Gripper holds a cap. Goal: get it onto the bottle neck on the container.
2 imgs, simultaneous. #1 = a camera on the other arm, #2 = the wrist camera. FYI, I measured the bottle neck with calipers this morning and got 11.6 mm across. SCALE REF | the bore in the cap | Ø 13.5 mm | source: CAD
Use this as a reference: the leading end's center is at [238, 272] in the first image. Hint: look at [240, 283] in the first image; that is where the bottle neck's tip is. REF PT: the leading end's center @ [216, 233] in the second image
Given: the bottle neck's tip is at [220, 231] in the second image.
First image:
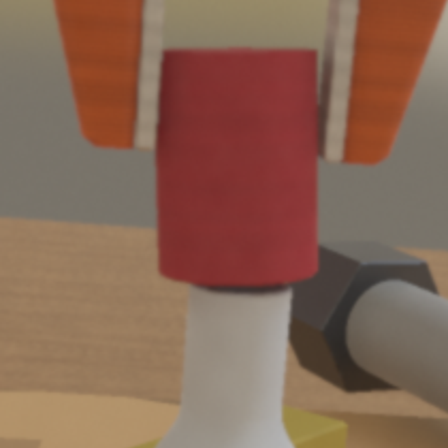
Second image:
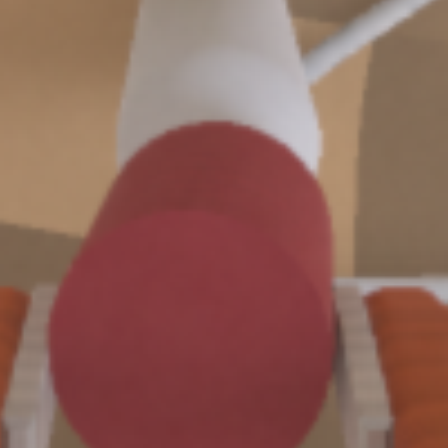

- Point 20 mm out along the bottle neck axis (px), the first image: [254, 105]
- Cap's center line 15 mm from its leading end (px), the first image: [236, 138]
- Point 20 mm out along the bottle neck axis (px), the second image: [224, 334]
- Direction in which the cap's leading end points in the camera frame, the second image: [0.08, -0.07, 0.99]
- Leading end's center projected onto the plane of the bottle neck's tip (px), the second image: [216, 228]
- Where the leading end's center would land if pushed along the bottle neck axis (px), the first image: [237, 283]
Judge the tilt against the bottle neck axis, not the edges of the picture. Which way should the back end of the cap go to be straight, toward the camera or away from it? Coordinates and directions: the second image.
Away from the camera, by 3°.
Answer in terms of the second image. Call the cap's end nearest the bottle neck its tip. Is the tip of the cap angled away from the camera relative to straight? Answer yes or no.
yes
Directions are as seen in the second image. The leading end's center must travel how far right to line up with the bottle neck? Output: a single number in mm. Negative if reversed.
0
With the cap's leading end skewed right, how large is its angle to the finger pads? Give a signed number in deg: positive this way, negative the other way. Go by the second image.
5
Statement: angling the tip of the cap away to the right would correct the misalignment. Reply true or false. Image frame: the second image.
false
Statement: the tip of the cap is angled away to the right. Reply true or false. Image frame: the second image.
true
